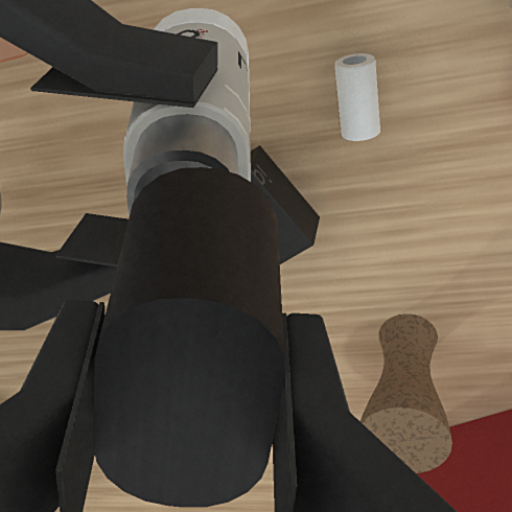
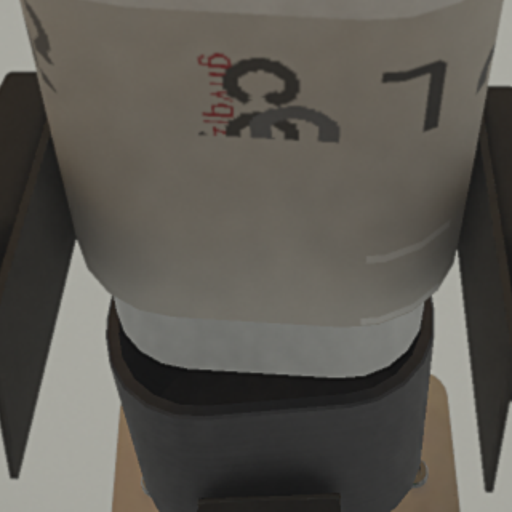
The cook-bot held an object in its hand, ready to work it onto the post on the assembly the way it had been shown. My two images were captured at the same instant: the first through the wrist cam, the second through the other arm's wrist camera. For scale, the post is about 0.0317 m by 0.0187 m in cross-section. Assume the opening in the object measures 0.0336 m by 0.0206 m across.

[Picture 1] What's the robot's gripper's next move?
Turn the object 8° counterclockwise, as seen from its rear end. Move the object 3 mm left. Then guide it straight on.
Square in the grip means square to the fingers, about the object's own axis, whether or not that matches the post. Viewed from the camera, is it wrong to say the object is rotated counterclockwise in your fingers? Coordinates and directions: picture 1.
Yes
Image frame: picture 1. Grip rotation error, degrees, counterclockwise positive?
-3°
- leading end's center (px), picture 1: (198, 267)
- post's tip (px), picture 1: (185, 232)
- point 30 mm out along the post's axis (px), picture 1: (174, 348)
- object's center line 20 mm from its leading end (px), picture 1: (191, 345)
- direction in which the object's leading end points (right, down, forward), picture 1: [0.05, -0.57, 0.82]
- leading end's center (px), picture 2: (270, 314)
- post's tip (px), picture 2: (270, 290)
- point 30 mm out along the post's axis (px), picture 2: (273, 416)
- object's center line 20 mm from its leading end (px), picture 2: (277, 397)
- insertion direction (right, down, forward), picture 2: [0.02, -0.65, -0.76]
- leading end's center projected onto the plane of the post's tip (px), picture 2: (269, 267)
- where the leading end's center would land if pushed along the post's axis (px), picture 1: (201, 234)
